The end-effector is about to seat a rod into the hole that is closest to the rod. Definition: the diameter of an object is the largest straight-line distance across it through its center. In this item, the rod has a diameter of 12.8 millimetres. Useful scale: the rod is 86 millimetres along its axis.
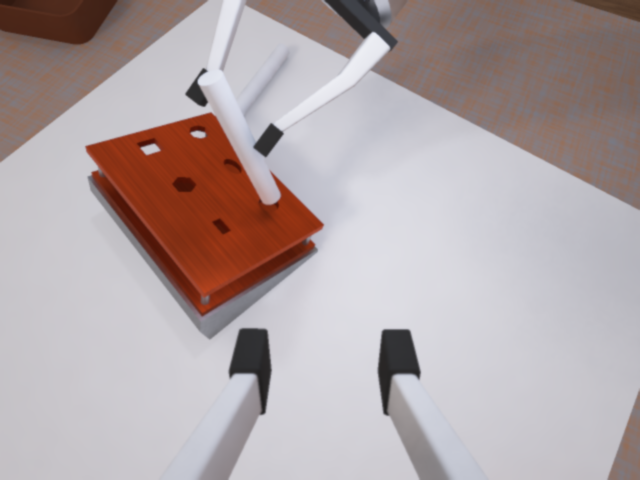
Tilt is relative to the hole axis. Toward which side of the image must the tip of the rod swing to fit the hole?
Left

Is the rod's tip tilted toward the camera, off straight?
No.

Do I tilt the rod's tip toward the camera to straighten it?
Yes.

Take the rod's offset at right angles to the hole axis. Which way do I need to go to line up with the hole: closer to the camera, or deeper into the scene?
Deeper into the scene.

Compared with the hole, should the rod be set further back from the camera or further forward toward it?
Further back
